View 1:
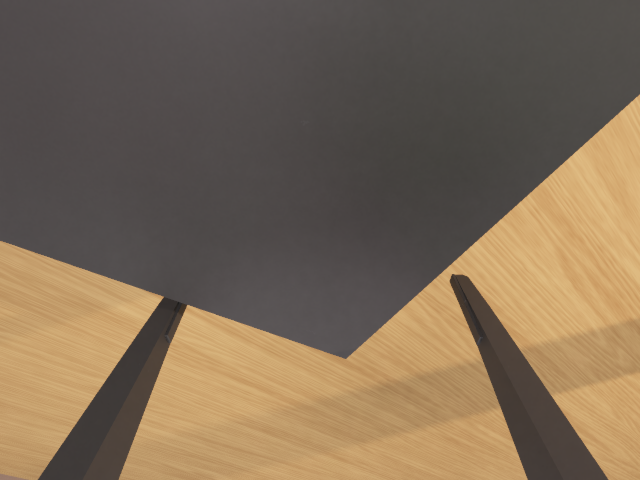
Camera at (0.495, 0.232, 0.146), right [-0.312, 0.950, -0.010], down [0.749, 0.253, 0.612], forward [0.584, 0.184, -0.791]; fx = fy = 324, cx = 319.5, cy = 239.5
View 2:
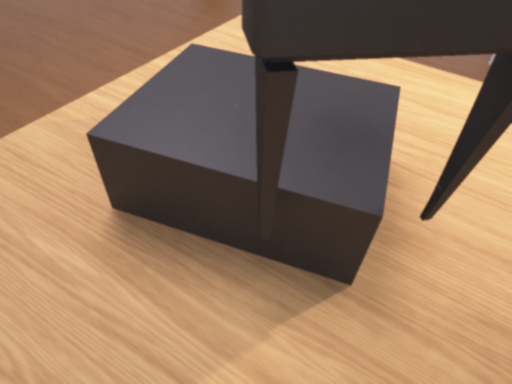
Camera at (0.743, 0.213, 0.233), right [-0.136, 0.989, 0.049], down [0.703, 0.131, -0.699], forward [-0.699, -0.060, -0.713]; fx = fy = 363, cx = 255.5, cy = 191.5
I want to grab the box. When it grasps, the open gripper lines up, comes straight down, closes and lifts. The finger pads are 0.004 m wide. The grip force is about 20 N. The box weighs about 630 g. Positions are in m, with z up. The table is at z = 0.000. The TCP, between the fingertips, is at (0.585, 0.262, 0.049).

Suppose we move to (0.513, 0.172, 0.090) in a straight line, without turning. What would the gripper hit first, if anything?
The box
